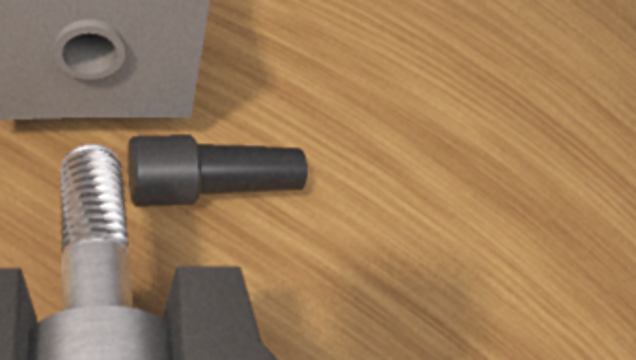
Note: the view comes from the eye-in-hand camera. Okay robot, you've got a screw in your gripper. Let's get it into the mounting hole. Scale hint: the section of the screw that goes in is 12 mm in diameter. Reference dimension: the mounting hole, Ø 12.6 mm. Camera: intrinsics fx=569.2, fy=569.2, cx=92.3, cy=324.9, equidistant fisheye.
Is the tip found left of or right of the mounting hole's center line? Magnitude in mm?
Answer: 0 mm

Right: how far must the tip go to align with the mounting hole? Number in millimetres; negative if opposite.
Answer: 0

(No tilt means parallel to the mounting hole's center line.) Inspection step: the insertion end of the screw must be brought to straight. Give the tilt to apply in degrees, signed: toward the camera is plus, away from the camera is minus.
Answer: 2°

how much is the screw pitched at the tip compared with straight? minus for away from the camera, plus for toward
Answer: -2°

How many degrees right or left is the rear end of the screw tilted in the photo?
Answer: 2° right.

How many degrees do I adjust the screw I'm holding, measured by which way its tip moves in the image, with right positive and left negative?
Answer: 2°

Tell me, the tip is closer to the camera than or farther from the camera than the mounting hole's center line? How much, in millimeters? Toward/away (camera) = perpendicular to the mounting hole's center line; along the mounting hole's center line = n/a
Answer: closer, 1 mm

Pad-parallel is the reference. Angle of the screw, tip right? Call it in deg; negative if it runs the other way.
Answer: -2
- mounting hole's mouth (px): [89, 54]
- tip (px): [91, 163]
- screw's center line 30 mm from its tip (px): [97, 300]
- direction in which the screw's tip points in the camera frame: [-0.03, -0.90, 0.43]
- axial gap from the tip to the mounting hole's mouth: 34 mm
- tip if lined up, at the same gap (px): [89, 165]
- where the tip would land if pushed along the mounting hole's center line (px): [91, 51]
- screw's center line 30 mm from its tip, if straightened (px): [91, 304]
